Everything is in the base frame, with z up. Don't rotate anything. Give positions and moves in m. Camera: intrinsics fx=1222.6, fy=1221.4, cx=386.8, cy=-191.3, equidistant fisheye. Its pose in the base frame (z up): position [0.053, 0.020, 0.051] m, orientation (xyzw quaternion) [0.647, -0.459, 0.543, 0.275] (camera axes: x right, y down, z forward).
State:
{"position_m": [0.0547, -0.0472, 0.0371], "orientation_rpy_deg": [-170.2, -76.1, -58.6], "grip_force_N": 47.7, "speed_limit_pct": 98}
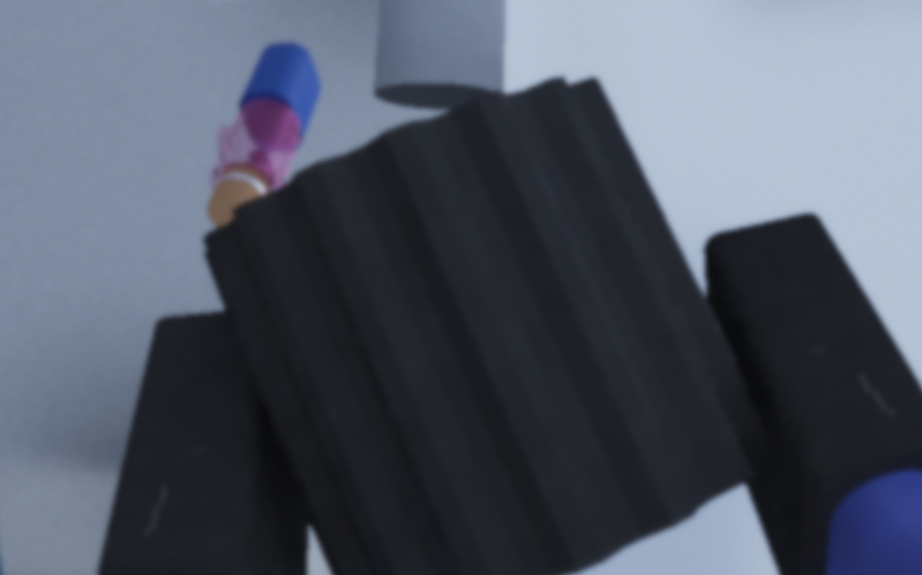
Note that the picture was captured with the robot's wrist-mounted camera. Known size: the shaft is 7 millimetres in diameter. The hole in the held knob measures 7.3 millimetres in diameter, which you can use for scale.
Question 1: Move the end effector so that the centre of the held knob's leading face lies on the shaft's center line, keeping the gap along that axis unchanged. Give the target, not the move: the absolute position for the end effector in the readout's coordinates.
[0.0547, -0.0503, 0.0378]
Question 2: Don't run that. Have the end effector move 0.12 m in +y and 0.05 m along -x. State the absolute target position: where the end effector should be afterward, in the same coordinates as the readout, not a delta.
[0.0047, 0.0728, 0.0371]
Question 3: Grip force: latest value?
47.7 N
